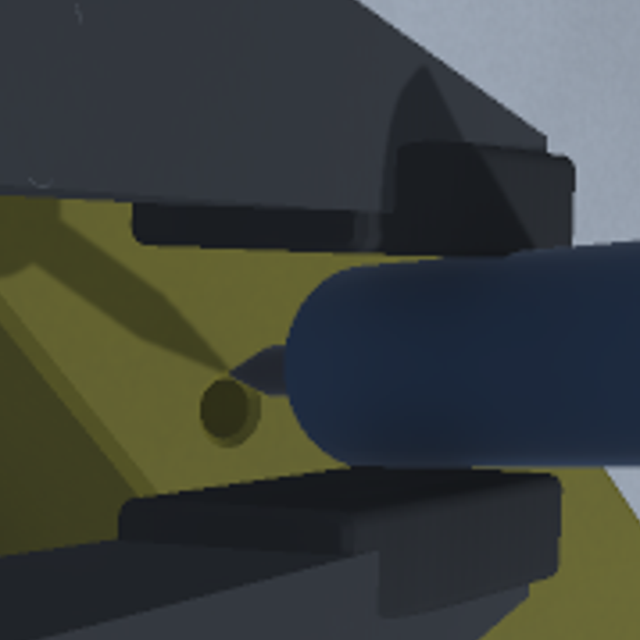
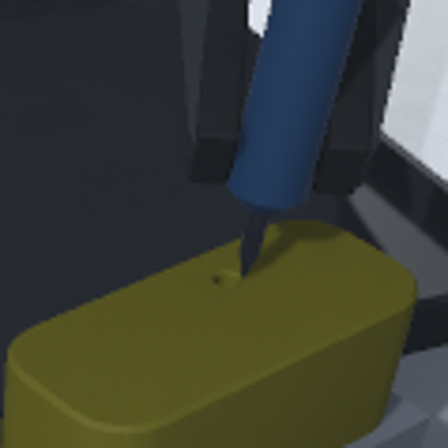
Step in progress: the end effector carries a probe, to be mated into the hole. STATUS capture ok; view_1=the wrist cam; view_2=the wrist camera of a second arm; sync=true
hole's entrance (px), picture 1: (230, 408)
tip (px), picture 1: (232, 373)
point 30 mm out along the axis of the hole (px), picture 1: (559, 442)
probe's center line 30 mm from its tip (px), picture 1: (528, 359)
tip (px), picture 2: (242, 278)
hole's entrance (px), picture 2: (227, 278)
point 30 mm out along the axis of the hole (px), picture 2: (259, 97)
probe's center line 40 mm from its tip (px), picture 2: (311, 22)
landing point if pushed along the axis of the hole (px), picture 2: (242, 279)
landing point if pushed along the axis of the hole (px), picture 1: (230, 373)
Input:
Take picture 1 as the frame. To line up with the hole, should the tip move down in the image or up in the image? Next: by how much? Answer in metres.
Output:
down, 0.0022 m
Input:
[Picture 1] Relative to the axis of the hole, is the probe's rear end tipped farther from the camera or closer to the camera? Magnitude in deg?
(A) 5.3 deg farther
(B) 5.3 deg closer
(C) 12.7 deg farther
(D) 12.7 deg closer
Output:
B
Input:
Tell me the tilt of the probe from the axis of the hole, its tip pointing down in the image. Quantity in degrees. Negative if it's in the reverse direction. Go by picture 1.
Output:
4.2
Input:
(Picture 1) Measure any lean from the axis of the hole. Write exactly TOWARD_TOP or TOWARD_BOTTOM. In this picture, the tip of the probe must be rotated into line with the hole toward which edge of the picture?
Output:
TOWARD_TOP
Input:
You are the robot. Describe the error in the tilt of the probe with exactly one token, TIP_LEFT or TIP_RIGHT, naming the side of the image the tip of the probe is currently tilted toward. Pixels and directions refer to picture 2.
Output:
TIP_LEFT
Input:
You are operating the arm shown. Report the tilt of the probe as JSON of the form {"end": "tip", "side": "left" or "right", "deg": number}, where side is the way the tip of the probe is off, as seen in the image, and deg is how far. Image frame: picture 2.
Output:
{"end": "tip", "side": "left", "deg": 4.1}
